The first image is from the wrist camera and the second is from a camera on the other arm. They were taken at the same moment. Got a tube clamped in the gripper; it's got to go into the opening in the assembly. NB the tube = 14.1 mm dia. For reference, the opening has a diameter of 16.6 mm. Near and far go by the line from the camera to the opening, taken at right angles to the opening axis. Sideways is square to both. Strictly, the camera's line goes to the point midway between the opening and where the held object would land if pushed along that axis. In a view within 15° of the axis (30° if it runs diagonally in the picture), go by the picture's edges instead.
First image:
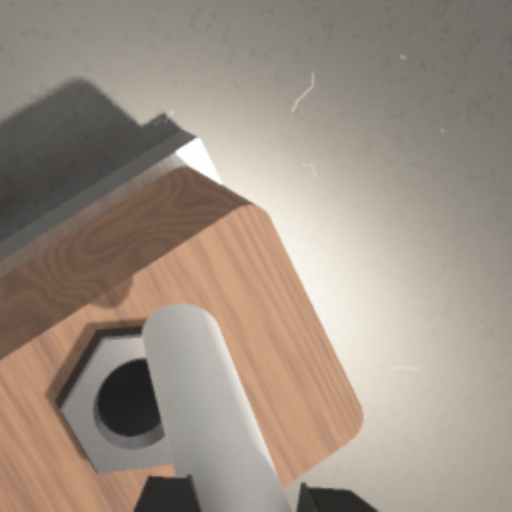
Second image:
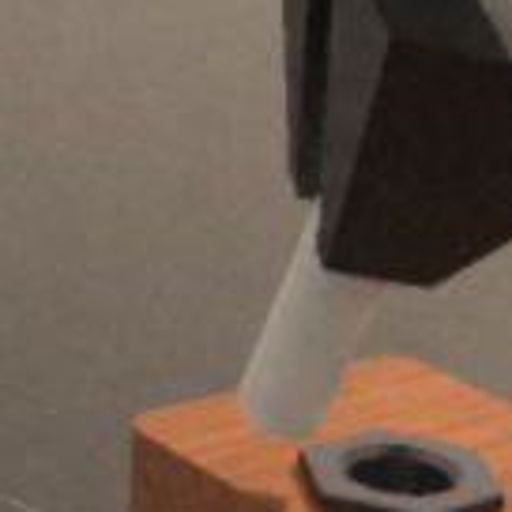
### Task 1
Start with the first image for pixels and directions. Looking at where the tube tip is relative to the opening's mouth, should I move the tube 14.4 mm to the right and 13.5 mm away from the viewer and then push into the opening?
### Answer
No. That move goes the wrong way. Tilt the tube's rear end 19° to the right, pivoting on its tip. Move the tube 14.4 mm to the left and 13.5 mm away from the viewer. Then push it straight in.
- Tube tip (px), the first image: (180, 335)
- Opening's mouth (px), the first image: (139, 403)
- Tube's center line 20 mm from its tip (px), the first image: (210, 430)
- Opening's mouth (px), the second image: (400, 469)
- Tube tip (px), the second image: (279, 410)
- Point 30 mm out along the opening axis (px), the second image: (421, 290)
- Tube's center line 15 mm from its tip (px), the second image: (311, 335)
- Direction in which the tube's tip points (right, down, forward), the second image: [-0.26, 0.78, 0.57]
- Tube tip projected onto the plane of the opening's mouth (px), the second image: (274, 460)
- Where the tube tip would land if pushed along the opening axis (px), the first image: (158, 310)
